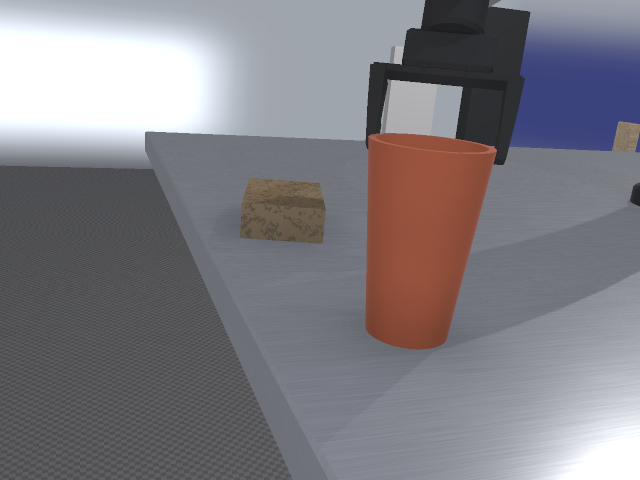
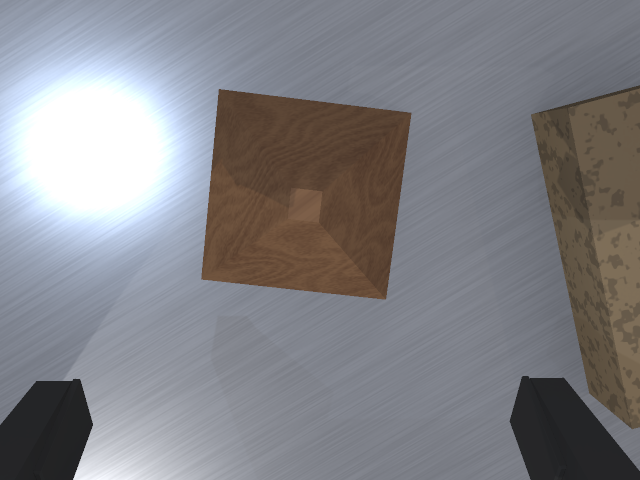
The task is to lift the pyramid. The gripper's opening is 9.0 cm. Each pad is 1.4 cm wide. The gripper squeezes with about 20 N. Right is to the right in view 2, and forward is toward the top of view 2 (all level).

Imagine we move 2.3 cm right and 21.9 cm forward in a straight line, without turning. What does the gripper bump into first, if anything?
The cup
